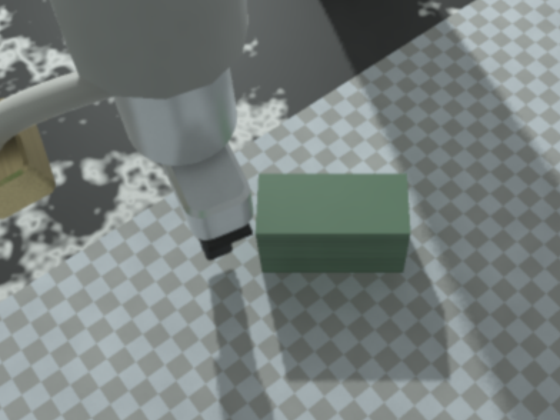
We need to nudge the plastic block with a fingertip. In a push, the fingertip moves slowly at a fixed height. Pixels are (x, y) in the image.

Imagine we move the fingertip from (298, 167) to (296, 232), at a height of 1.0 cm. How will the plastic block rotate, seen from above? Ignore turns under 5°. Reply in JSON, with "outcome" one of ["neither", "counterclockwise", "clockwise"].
{"outcome": "counterclockwise"}
